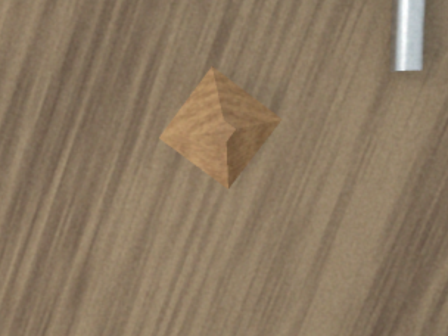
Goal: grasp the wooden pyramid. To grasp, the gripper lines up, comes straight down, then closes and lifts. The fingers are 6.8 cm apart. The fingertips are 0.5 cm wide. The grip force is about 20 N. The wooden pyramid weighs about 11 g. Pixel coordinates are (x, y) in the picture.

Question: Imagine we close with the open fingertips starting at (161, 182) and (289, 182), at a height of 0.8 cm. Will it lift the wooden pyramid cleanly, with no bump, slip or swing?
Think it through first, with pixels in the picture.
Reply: Way in: clear.
Between the pads: nothing. They close 0.3 cm short of it.
Answer: No.
